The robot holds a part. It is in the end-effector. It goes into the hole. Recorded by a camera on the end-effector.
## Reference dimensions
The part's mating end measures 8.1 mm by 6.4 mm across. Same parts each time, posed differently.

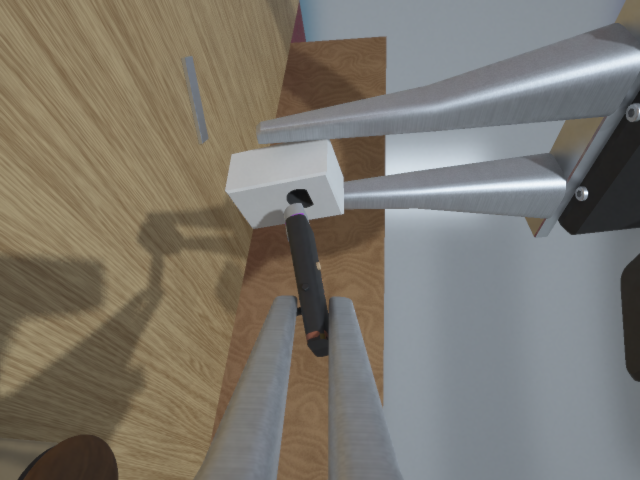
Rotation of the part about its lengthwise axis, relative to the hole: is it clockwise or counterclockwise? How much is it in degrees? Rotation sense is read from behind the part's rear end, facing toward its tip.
clockwise, 2°
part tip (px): (297, 211)
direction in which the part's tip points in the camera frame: [-0.16, -0.79, 0.59]
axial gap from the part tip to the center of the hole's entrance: 6 mm

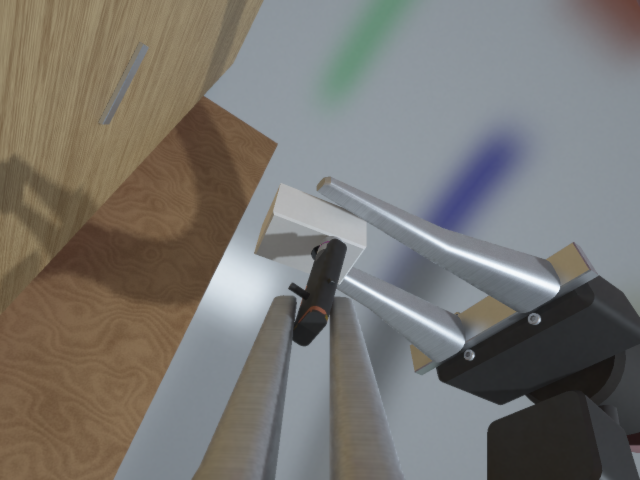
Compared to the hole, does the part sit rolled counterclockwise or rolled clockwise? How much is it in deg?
clockwise, 9°
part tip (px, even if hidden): (332, 247)
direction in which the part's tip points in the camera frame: [0.16, -0.43, 0.89]
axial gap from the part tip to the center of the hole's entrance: 2 mm

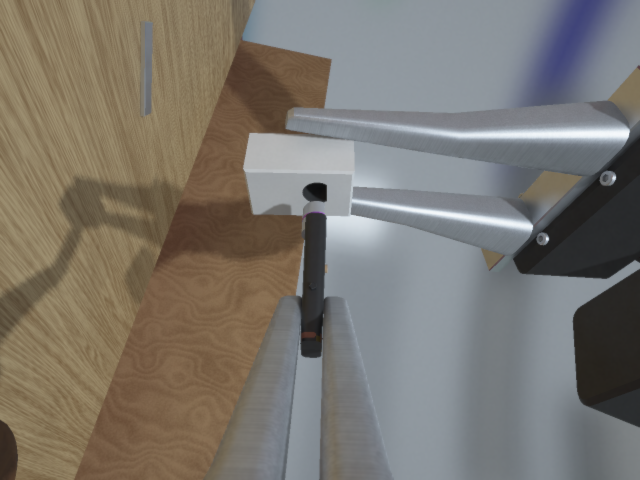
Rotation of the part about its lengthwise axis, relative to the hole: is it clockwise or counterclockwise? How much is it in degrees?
0°
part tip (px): (316, 209)
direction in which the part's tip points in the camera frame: [0.03, -0.81, 0.58]
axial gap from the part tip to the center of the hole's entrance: 7 mm

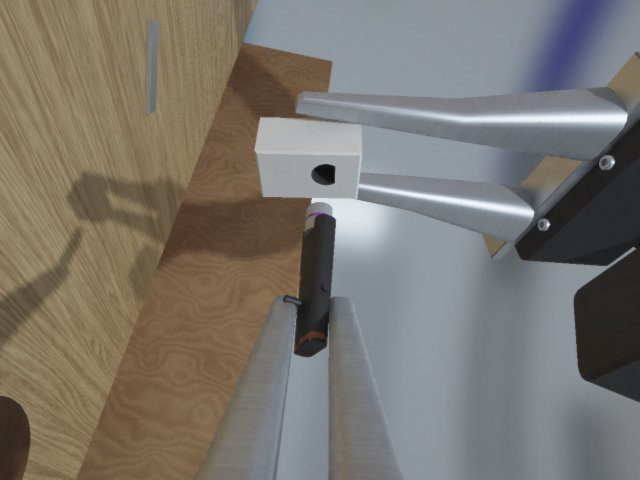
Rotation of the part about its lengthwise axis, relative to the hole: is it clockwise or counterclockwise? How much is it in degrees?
clockwise, 28°
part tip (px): (320, 210)
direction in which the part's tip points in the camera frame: [0.06, -0.81, 0.59]
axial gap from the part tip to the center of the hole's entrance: 14 mm

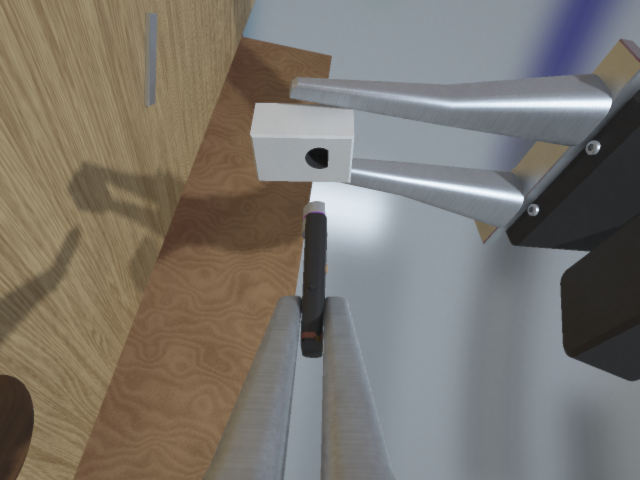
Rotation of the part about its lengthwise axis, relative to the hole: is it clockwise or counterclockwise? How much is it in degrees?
counterclockwise, 2°
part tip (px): (317, 209)
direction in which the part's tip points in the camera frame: [0.03, -0.81, 0.58]
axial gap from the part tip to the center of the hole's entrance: 22 mm

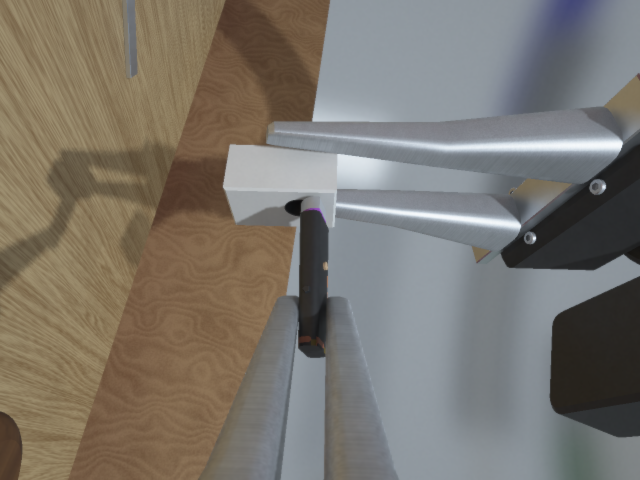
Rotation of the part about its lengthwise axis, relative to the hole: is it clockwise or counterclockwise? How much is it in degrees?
counterclockwise, 16°
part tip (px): (315, 204)
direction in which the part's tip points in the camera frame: [0.01, -0.86, 0.50]
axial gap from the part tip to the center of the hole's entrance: 1 mm

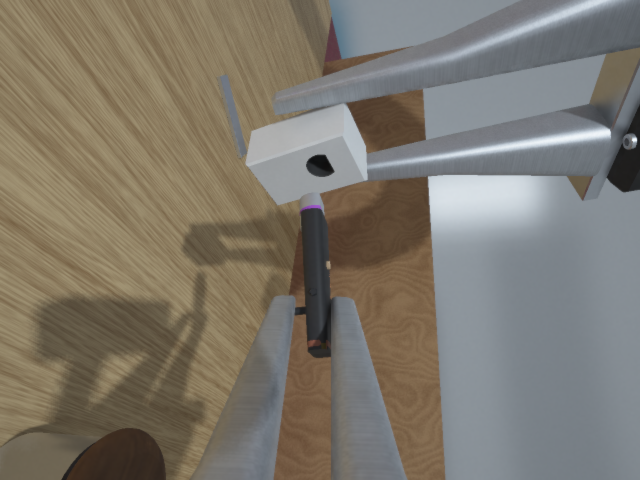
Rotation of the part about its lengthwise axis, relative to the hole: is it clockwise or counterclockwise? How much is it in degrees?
clockwise, 13°
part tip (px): (313, 199)
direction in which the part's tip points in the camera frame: [-0.04, -0.90, 0.43]
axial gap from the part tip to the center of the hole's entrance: 13 mm
